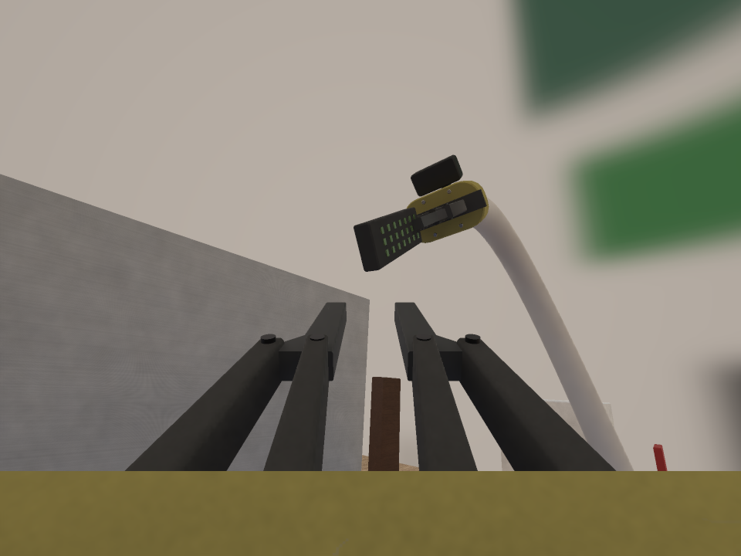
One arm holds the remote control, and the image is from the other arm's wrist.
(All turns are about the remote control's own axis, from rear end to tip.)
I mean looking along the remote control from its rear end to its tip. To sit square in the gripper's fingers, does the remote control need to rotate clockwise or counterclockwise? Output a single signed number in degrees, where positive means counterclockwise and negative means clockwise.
-9.3
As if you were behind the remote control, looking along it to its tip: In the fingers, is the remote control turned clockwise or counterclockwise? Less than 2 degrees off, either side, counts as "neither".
counterclockwise
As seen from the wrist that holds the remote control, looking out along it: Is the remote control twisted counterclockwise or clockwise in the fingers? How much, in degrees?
counterclockwise, 9.3 degrees
